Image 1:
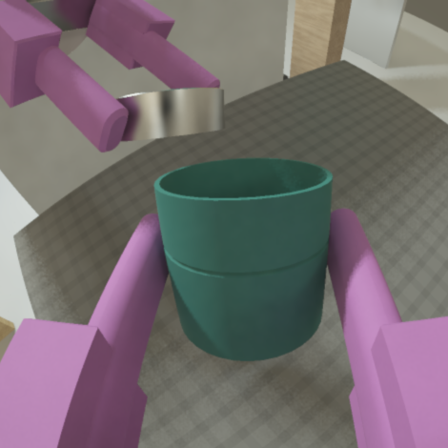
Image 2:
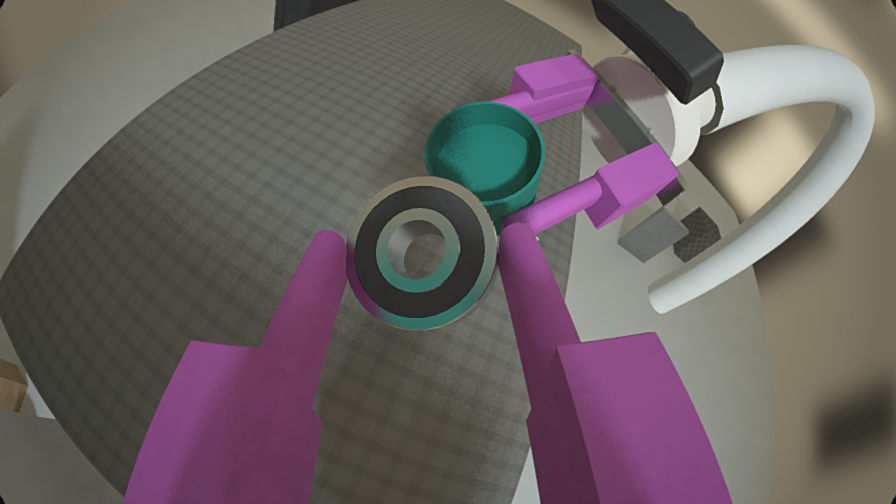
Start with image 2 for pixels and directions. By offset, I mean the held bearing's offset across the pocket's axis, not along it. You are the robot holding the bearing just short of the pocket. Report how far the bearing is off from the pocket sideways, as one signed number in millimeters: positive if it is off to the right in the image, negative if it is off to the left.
-33.1 mm
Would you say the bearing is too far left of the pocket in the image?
Yes
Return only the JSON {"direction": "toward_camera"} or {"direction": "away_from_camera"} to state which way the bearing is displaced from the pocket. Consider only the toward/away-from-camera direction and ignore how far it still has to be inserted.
{"direction": "toward_camera"}
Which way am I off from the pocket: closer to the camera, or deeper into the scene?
Closer to the camera.
